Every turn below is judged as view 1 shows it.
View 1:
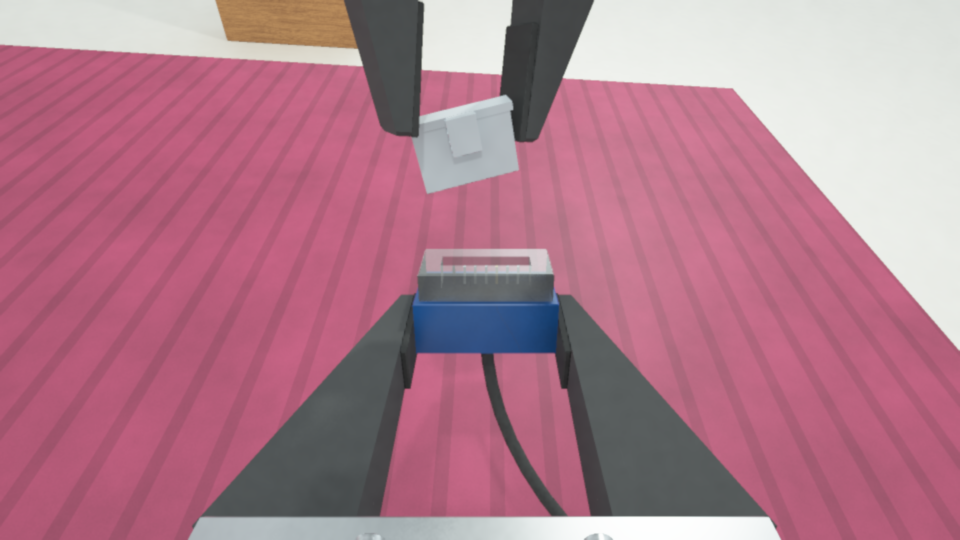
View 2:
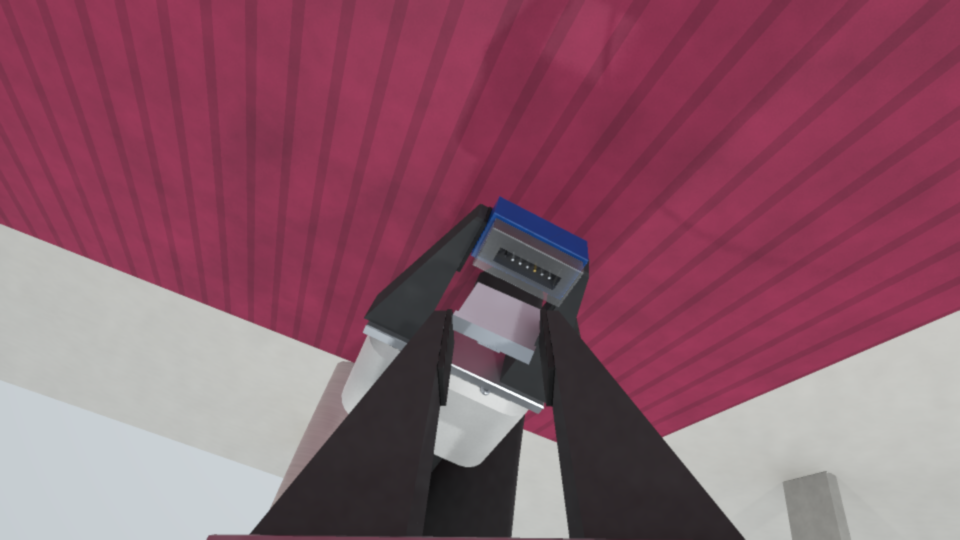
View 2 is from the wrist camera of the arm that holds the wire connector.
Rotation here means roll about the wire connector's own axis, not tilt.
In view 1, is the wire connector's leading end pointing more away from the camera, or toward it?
away
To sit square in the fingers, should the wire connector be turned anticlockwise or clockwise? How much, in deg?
14° anticlockwise
